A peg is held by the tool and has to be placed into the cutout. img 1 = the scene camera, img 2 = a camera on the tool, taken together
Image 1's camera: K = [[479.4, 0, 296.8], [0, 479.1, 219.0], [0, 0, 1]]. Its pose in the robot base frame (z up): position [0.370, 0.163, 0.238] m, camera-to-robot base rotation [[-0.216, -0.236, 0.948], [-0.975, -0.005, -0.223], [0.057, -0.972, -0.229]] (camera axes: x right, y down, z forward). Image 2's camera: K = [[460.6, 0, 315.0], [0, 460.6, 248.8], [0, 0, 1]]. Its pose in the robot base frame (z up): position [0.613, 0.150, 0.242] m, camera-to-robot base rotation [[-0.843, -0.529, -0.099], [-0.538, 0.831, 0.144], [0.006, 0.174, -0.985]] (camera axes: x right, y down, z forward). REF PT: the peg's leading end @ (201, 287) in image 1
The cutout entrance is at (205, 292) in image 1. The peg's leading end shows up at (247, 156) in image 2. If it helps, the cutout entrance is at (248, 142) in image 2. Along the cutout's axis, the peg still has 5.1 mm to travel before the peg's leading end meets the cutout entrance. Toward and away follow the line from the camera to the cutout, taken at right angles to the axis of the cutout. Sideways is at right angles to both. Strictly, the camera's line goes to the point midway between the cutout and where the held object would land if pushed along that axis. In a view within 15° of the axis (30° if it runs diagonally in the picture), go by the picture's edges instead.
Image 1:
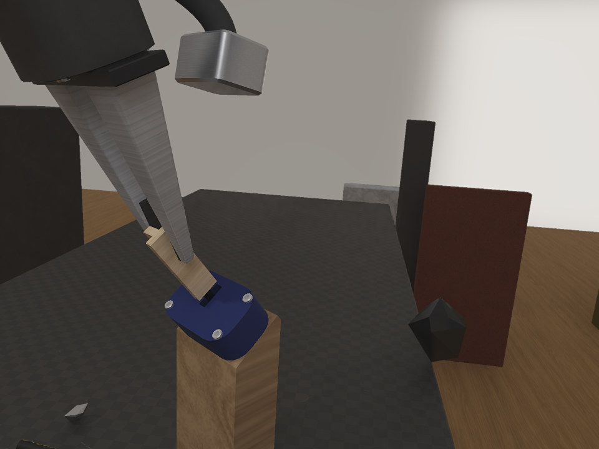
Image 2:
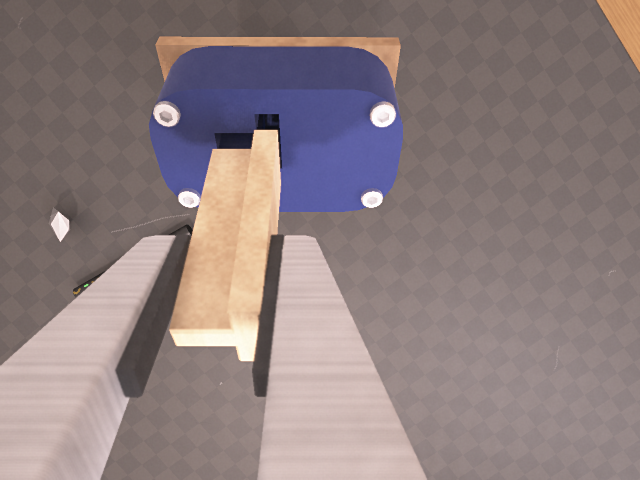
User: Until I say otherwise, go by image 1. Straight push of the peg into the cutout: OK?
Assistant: Yes. It's lined up and straight, so guide it straight in.
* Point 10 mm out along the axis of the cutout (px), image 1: (196, 282)
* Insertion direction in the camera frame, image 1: [0.39, 0.69, 0.61]
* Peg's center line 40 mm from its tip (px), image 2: (223, 304)
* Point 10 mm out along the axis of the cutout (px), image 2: (244, 169)
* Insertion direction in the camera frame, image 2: [0.00, -0.75, 0.67]
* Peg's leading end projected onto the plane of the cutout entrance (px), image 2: (249, 142)
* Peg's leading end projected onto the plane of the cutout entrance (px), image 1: (205, 293)
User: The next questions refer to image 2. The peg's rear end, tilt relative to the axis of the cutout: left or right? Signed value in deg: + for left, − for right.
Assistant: 0
